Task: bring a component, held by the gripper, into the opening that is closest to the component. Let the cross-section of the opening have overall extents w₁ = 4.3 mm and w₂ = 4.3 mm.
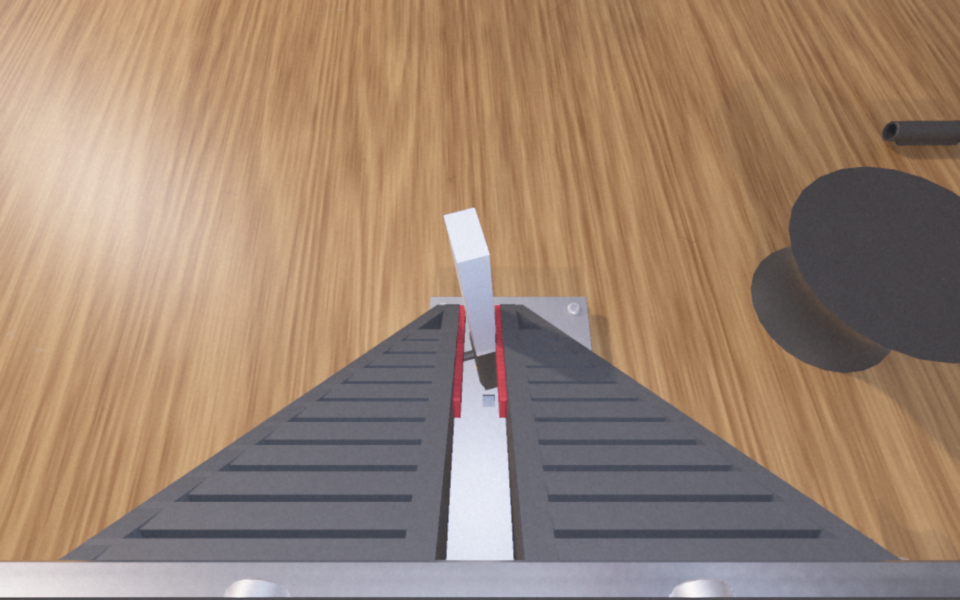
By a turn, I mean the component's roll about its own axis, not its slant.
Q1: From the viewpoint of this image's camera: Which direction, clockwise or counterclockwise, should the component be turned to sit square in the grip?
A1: clockwise

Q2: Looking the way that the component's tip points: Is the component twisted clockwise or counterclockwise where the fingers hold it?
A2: counterclockwise
